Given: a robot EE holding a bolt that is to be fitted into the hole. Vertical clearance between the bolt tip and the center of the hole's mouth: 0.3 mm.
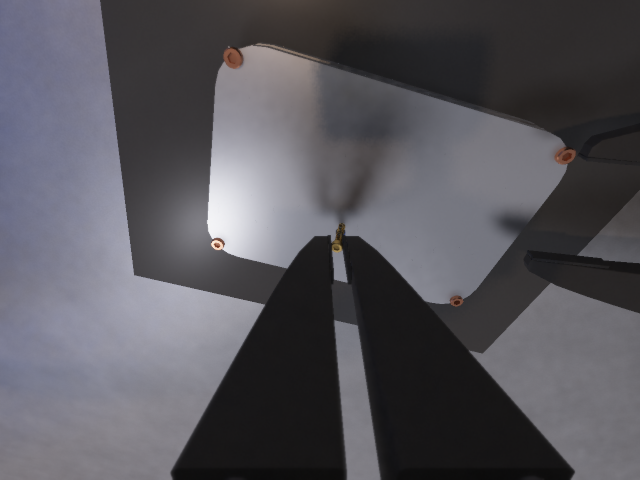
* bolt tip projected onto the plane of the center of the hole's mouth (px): (342, 225)
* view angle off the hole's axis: 34 degrees
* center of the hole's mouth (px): (340, 232)
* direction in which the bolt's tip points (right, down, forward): [0.19, -0.57, 0.80]
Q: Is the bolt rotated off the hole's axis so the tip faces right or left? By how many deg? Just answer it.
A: 7 degrees right
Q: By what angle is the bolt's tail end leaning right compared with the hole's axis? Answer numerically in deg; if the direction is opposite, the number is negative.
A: -7
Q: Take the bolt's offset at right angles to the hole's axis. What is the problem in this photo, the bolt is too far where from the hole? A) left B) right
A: B
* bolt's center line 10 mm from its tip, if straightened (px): (341, 239)
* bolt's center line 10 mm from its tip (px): (338, 238)
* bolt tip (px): (342, 225)
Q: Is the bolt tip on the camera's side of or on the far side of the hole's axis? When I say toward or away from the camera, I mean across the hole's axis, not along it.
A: camera's side
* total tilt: 7 degrees
